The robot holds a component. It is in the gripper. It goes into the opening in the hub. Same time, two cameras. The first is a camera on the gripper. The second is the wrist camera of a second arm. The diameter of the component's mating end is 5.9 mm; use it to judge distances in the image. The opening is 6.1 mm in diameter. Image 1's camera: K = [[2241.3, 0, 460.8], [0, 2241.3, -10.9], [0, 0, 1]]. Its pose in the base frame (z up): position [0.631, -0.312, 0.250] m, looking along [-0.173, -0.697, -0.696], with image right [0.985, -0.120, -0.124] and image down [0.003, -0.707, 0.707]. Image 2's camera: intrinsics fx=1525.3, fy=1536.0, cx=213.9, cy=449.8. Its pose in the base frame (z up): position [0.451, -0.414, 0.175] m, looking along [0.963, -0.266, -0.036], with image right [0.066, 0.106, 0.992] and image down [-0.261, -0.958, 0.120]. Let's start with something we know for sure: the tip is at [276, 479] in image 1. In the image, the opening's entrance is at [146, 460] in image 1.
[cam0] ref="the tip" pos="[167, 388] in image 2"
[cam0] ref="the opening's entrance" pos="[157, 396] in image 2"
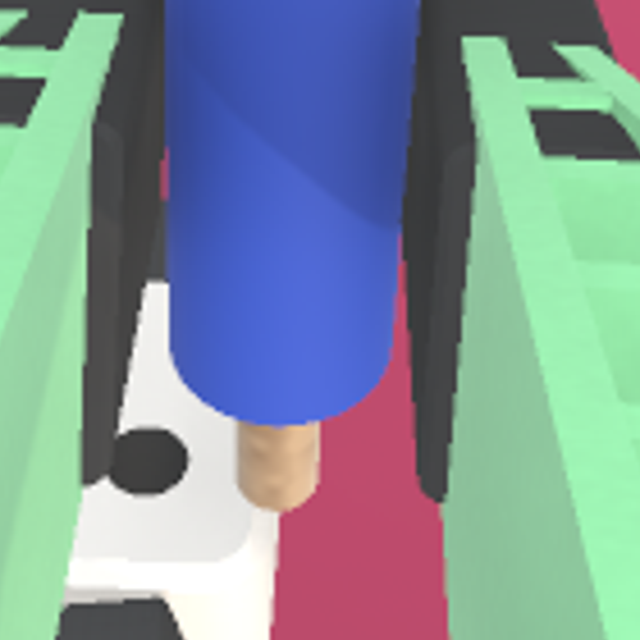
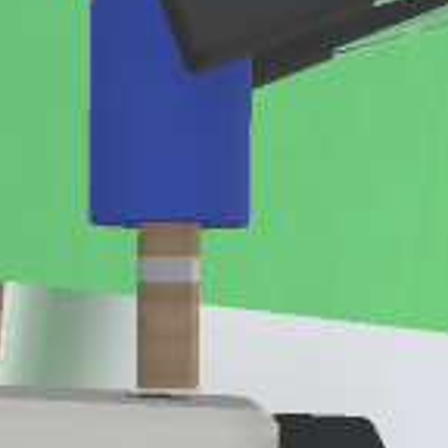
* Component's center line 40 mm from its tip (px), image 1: [289, 64]
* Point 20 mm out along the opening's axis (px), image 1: [138, 278]
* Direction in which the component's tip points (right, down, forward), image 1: [-0.07, 0.76, 0.64]
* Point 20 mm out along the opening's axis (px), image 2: [167, 164]
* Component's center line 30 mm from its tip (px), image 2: [171, 62]
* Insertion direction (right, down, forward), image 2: [-0.05, 1.00, 0.09]
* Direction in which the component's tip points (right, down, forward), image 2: [-0.01, 1.00, 0.08]
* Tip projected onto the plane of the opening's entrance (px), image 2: [167, 391]
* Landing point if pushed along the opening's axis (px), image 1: [276, 481]

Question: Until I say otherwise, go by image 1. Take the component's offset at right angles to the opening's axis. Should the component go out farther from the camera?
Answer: Yes

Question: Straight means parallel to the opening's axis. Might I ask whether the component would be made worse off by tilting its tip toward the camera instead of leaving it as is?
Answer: Yes

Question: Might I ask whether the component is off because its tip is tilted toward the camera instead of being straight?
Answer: Yes

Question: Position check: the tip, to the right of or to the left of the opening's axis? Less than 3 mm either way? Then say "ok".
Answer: Right

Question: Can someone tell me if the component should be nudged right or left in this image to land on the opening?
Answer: It should be nudged left.
